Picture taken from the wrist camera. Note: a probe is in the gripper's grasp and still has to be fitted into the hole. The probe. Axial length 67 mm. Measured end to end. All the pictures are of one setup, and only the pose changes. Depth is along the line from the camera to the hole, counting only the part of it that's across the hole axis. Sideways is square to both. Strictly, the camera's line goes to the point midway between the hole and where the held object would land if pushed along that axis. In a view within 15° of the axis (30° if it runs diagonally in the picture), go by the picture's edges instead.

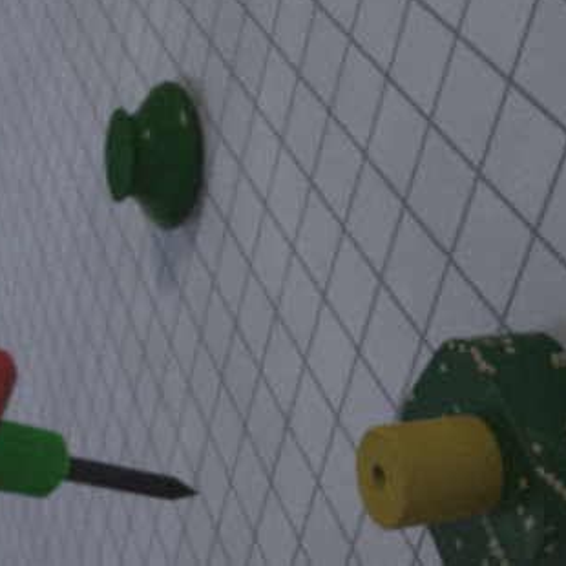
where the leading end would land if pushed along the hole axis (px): [385, 467]

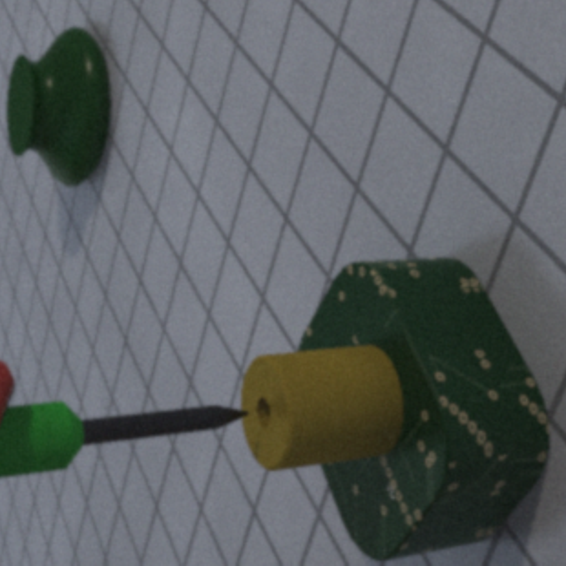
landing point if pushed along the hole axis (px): [263, 411]

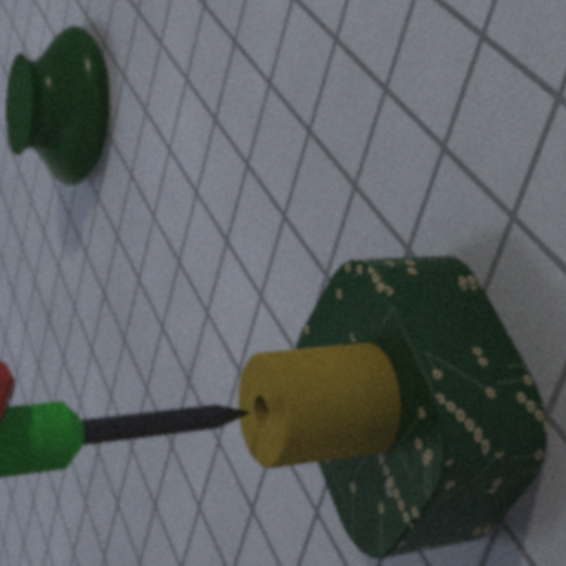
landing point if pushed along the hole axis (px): [261, 411]

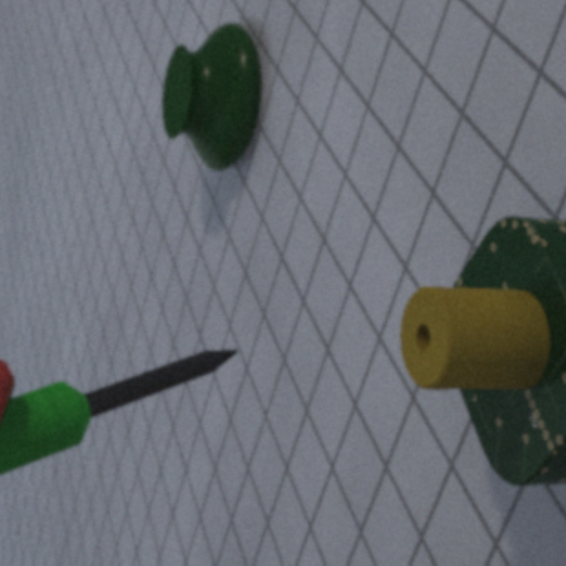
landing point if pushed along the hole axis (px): [431, 353]

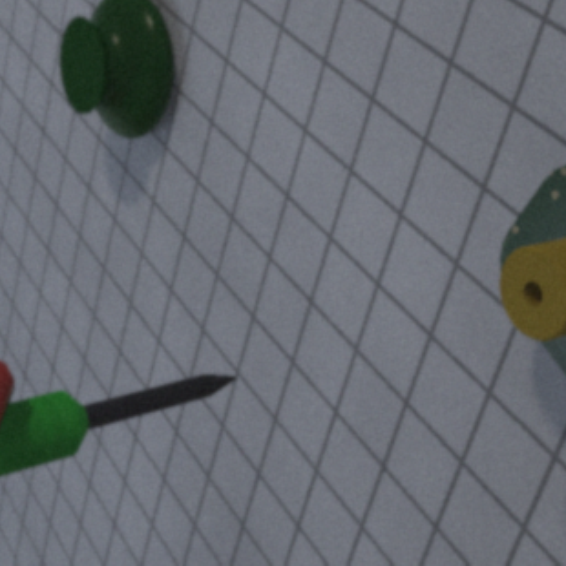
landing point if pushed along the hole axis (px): [494, 311]

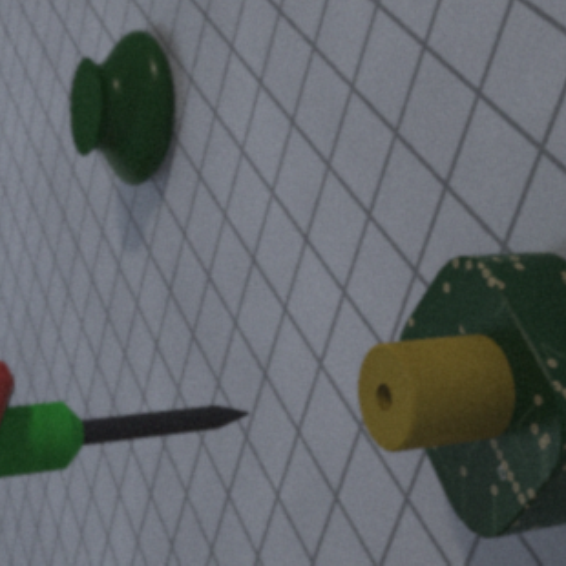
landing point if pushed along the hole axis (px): [384, 397]

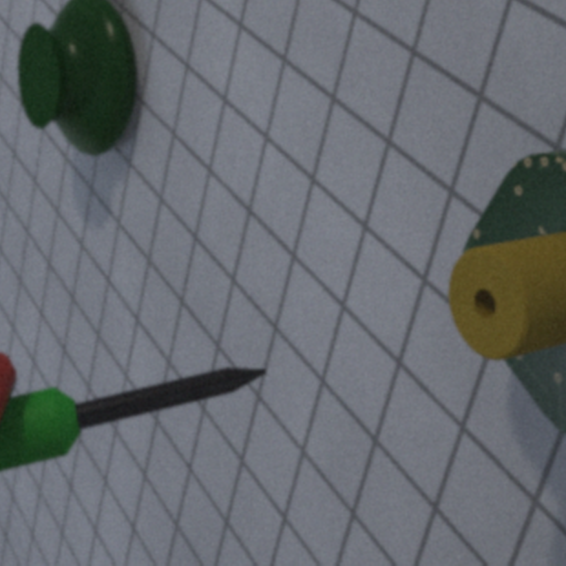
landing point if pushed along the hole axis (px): [449, 329]

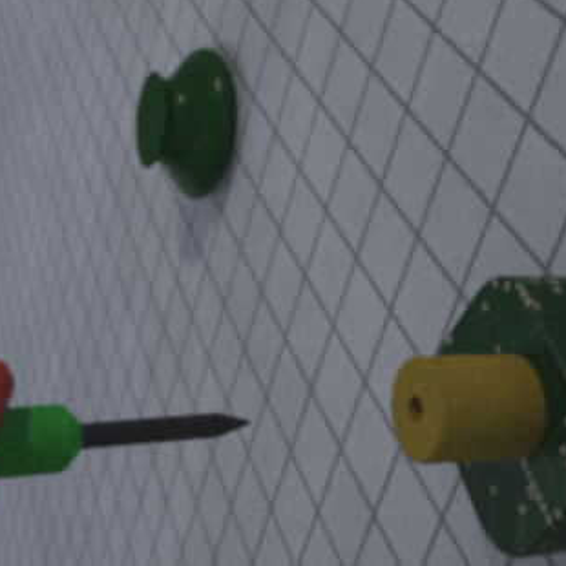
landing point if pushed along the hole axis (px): [426, 414]
